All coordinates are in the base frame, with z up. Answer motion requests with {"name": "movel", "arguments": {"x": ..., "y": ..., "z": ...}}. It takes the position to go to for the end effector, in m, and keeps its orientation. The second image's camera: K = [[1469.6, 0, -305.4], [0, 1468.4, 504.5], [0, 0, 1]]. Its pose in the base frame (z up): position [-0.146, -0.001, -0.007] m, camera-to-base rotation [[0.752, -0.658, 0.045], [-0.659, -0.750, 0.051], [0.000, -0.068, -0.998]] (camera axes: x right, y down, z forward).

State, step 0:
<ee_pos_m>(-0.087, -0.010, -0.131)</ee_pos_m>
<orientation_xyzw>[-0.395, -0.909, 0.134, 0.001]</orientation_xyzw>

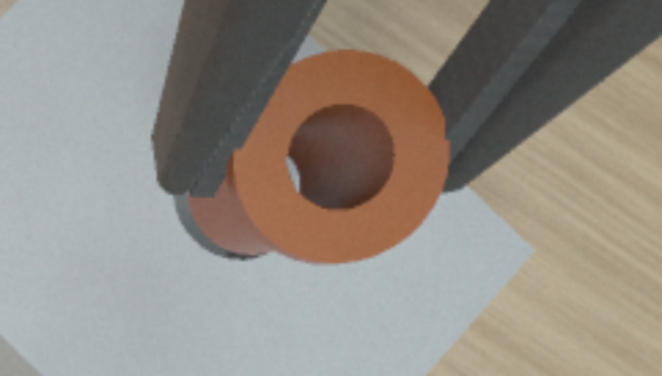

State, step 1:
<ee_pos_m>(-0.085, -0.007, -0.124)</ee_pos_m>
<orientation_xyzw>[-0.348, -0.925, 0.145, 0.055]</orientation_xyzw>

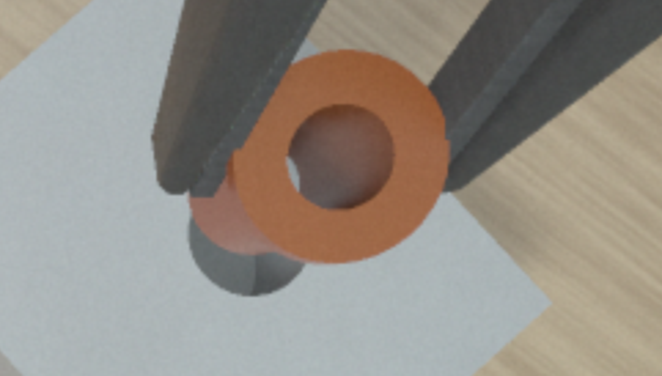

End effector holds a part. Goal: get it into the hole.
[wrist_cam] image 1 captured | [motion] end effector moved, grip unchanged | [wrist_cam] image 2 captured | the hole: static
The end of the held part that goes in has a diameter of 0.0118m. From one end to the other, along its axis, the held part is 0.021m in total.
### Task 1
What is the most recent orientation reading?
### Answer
[-0.348, -0.925, 0.145, 0.055]
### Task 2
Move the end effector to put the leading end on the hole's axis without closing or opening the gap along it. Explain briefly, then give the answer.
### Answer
Now at (-0.085, -0.007, -0.124)
Move by (0.006, -0.004, 0.000)
x: -0.085 + 0.006 = -0.079
y: -0.007 - 0.004 = -0.011
z: -0.124 + 0.000 = -0.124
So: {"name": "movel", "arguments": {"x": -0.079, "y": -0.011, "z": -0.124}}
